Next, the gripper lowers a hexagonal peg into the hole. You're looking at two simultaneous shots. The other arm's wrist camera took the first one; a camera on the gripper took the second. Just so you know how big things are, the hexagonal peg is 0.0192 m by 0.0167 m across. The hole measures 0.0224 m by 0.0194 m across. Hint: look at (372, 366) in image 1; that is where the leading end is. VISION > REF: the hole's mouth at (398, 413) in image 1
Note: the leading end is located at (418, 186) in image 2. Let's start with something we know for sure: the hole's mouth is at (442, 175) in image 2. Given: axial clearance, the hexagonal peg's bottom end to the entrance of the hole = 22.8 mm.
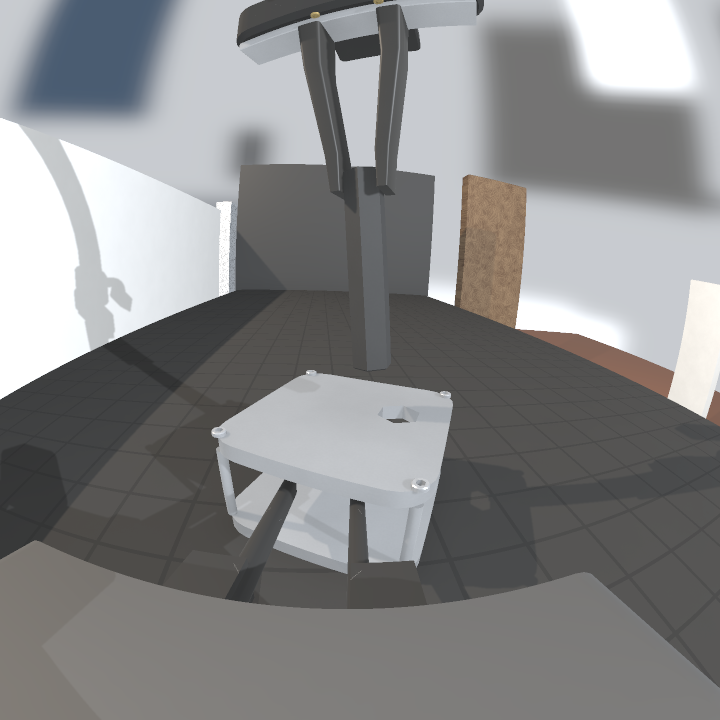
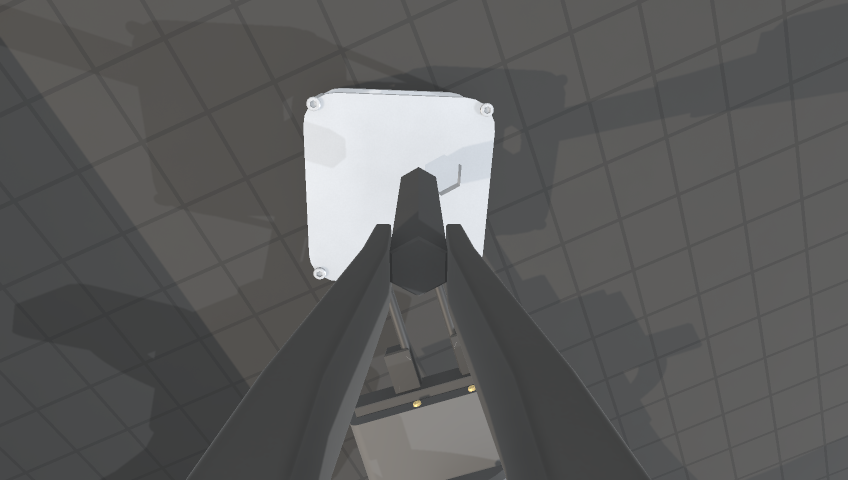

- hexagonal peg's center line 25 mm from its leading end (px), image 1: (370, 315)
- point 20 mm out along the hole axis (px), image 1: (402, 376)
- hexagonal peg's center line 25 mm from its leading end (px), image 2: (418, 200)
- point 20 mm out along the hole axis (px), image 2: (449, 184)
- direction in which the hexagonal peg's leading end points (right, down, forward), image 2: [0.00, -0.35, 0.93]
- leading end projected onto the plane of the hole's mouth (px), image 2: (414, 175)
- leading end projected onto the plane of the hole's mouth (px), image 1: (369, 409)
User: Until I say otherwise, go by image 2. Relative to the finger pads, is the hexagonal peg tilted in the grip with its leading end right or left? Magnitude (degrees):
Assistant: 0°
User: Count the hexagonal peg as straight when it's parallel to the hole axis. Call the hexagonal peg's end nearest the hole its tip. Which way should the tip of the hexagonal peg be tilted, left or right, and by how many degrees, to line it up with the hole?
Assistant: Left, 6 degrees
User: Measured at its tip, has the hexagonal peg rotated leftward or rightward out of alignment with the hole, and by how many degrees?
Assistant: Rightward, 6°
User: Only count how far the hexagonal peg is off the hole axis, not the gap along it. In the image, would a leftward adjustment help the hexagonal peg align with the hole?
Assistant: No
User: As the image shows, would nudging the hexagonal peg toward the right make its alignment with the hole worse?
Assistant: No
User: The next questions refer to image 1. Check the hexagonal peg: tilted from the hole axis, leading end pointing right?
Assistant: yes
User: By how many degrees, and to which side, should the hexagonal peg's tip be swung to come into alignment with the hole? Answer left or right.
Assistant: 6 degrees, left
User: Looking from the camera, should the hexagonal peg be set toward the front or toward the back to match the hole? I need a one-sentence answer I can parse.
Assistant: It should be set toward the front.
